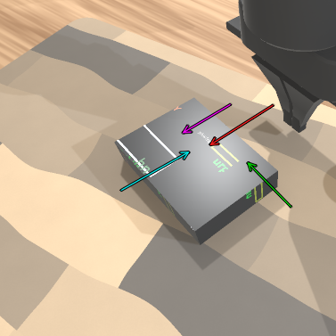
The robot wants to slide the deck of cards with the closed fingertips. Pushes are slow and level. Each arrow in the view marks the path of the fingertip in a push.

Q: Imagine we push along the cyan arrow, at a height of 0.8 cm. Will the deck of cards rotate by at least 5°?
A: Yes.
